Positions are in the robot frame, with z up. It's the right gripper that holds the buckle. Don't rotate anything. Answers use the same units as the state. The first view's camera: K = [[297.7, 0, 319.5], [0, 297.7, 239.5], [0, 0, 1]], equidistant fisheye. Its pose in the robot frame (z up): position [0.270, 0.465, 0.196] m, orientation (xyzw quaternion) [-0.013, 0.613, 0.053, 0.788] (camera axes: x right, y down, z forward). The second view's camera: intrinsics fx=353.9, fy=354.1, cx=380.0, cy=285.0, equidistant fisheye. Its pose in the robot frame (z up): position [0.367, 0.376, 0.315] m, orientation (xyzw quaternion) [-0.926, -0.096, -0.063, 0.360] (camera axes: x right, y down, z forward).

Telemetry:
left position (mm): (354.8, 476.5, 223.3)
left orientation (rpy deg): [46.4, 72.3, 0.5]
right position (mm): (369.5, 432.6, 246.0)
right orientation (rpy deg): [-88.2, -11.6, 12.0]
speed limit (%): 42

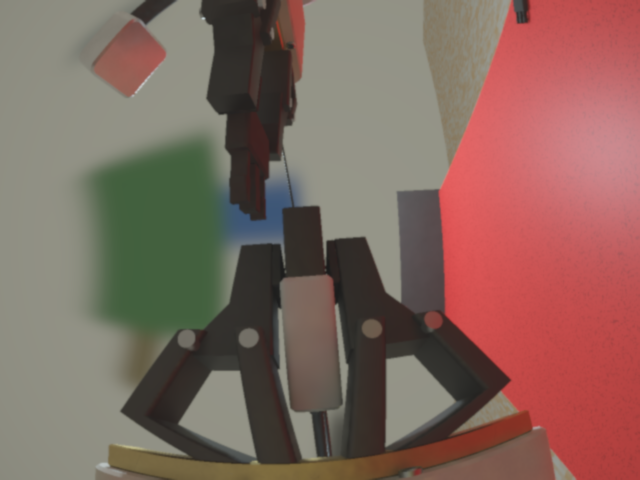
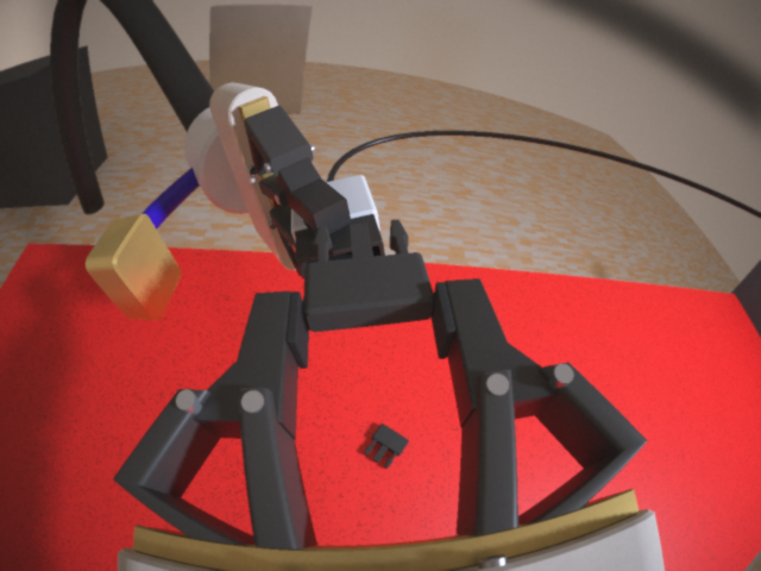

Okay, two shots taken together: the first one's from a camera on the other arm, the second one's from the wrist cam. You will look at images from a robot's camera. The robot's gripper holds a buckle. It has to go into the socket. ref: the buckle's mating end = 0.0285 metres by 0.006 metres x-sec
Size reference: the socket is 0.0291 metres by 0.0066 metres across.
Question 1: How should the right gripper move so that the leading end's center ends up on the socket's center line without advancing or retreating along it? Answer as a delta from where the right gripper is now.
(-2.0, -2.6, -19.3)
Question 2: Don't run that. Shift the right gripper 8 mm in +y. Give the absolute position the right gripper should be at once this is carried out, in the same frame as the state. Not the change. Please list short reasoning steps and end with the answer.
Now at (369.5, 432.6, 246.0)
Move by (0.0, 8.0, 0.0)
x: 369.5 + 0.0 = 369.5
y: 432.6 + 8.0 = 440.6
z: 246.0 + 0.0 = 246.0
So: (369.5, 440.6, 246.0)
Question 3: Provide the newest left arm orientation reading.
[46.4, 72.3, 0.5]
